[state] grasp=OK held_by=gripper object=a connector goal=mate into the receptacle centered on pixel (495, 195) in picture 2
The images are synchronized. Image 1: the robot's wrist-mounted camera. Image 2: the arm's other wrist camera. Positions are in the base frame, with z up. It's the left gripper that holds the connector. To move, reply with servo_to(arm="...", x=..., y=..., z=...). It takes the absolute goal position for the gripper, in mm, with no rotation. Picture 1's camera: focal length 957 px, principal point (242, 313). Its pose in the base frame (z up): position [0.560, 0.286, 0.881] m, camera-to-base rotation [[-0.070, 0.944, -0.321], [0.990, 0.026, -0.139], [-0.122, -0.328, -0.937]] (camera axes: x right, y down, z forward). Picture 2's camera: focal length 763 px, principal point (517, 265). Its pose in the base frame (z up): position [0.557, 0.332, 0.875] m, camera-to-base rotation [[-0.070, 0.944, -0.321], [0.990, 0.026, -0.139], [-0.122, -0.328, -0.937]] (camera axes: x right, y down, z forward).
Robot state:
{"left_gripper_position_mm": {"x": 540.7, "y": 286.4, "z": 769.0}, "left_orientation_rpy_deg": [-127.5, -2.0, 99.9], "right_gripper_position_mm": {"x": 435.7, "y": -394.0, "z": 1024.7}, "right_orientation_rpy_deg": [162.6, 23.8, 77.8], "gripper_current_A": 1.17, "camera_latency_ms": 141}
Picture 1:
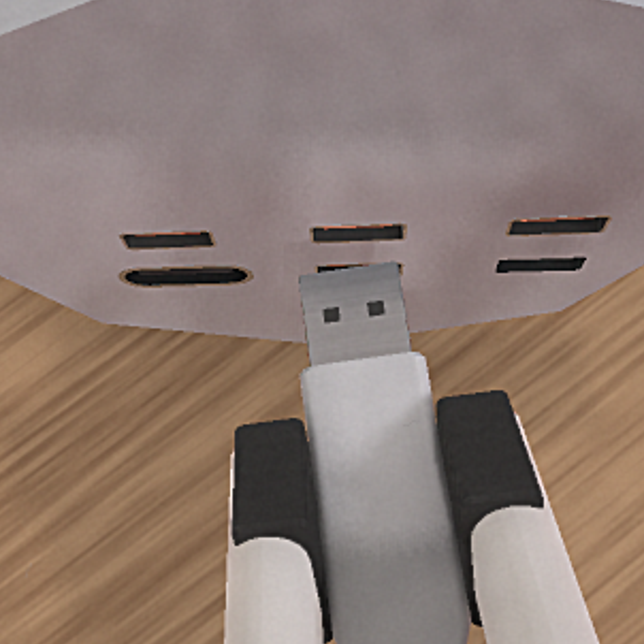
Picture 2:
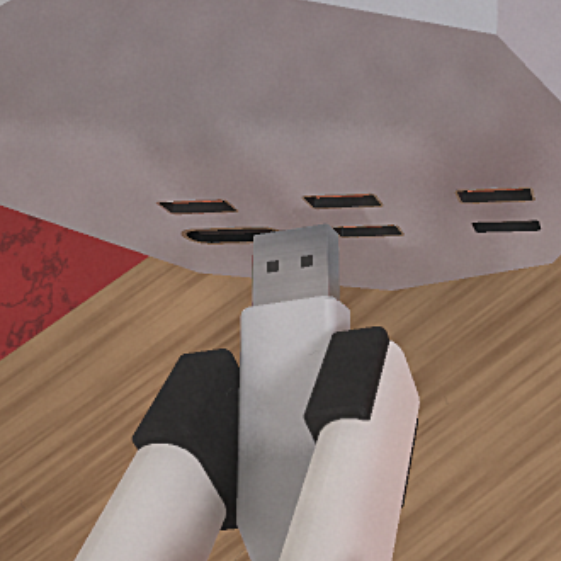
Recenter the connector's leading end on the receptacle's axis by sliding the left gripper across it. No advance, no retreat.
servo_to(arm="left", x=539.1, y=314.9, z=754.8)

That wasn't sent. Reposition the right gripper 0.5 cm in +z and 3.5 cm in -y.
servo_to(arm="right", x=435.7, y=-429.0, z=1029.7)

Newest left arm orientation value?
[-127.5, -2.0, 99.9]
